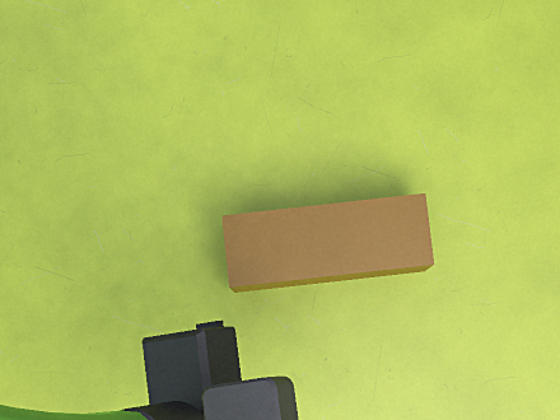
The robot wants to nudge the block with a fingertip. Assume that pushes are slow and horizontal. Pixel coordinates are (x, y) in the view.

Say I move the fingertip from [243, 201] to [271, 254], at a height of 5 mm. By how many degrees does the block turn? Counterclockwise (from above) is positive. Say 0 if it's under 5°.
23
